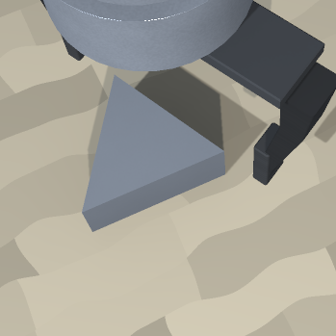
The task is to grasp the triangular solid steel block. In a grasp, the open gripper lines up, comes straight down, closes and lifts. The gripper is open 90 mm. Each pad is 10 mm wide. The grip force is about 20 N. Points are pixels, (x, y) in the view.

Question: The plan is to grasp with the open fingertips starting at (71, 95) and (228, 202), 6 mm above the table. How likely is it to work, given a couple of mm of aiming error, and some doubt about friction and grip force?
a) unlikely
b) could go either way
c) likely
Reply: b
